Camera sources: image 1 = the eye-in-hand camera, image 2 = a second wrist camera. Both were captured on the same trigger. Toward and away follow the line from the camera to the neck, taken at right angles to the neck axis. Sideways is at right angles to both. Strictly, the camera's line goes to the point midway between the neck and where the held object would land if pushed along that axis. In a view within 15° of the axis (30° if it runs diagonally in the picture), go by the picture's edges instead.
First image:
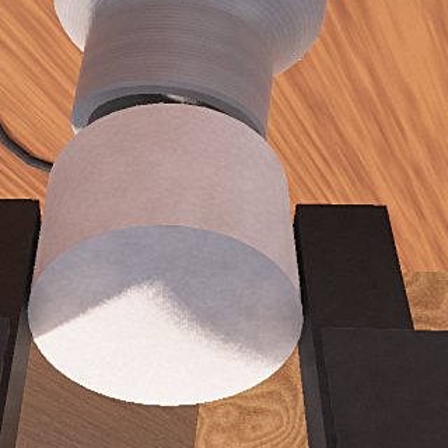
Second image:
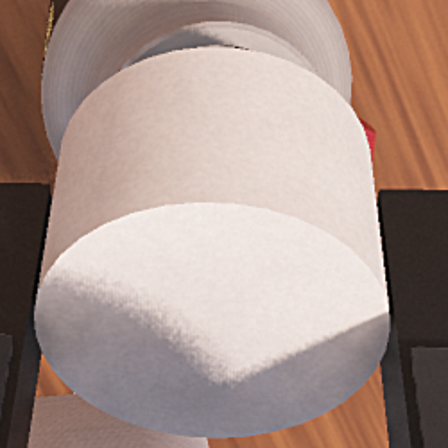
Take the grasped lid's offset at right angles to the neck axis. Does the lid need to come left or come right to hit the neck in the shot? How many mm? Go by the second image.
Right, 1.4 mm
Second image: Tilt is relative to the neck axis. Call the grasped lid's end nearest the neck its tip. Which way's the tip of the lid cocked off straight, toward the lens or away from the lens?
Toward
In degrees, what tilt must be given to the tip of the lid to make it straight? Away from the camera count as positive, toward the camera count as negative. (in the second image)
+20.0°
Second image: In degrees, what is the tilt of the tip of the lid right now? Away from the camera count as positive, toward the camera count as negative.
-20.0°
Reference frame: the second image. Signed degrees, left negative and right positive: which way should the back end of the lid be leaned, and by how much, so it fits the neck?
+13.3°
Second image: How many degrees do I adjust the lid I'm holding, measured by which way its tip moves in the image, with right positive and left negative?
-13.3°
